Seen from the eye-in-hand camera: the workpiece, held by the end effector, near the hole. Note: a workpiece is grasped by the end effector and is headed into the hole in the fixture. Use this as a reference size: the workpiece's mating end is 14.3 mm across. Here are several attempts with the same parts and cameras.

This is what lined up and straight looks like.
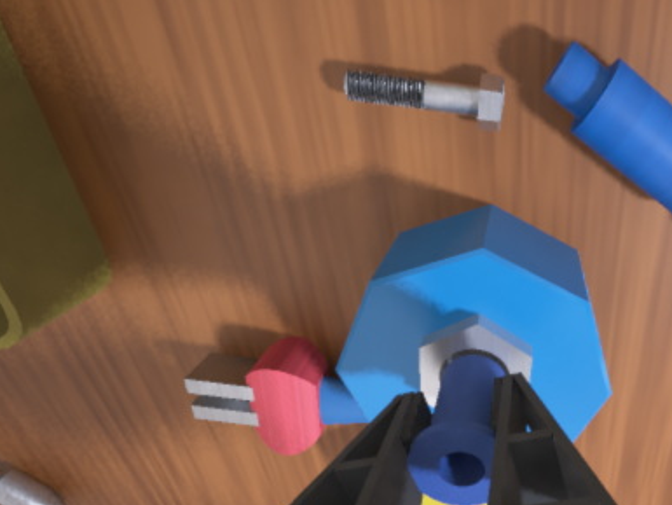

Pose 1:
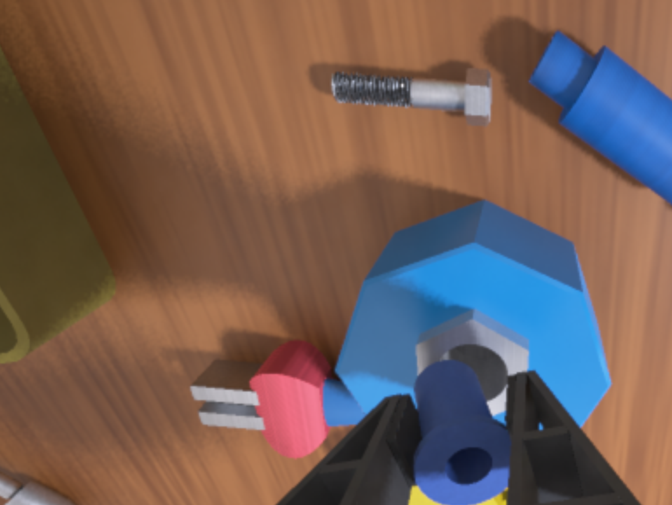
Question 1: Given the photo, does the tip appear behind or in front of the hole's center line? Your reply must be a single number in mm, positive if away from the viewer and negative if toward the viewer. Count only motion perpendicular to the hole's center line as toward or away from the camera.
3.3
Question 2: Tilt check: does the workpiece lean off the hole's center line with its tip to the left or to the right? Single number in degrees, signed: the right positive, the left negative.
-15

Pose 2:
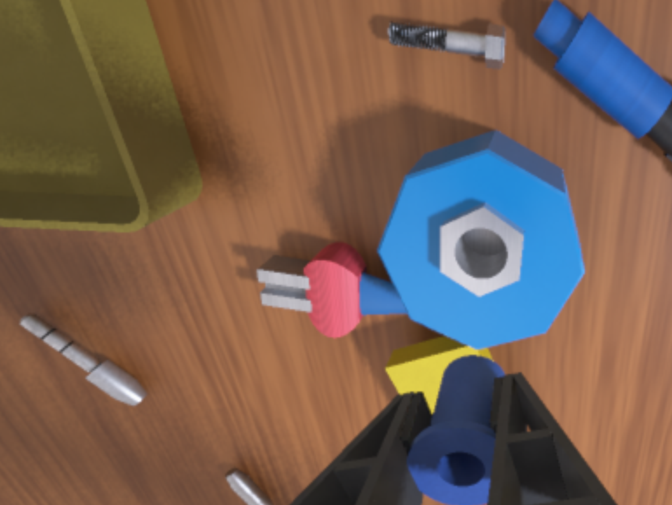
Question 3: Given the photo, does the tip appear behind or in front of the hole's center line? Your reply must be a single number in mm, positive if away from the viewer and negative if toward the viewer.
6.9
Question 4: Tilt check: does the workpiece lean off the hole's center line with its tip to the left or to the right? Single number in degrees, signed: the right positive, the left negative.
-1

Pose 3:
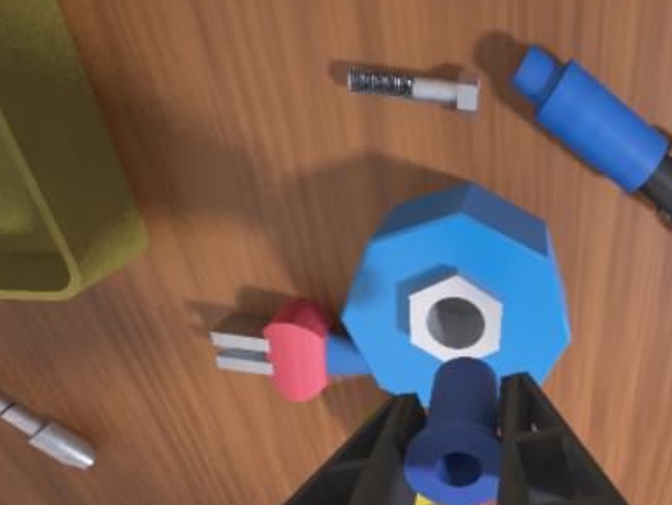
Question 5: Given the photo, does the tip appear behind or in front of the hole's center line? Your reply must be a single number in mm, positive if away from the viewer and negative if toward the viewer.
-2.3
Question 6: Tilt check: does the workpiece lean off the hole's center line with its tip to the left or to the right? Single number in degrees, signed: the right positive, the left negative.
-3

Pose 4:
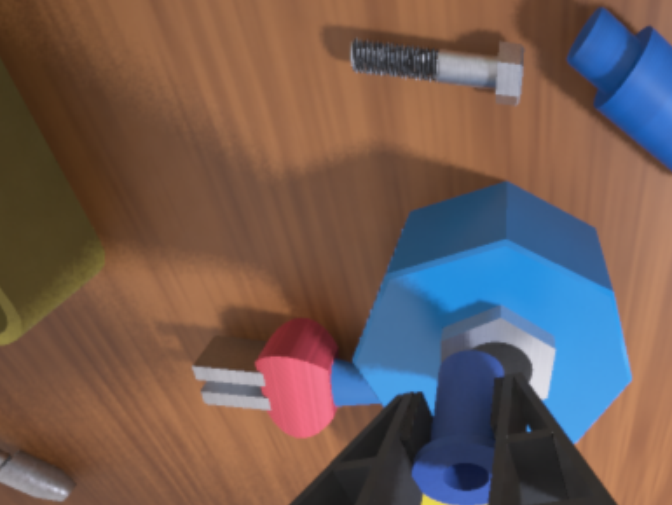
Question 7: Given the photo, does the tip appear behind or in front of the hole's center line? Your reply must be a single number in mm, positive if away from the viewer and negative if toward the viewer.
1.2
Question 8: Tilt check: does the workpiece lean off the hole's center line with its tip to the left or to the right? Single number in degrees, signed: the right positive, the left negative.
-1

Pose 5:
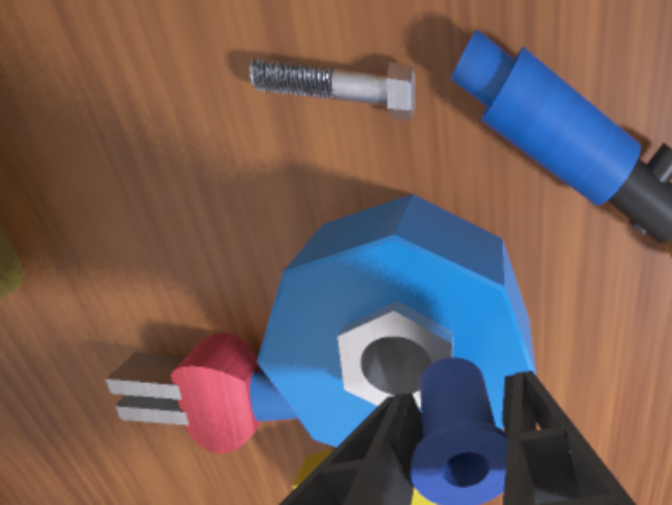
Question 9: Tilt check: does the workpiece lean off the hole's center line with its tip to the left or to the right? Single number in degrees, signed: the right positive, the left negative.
-8
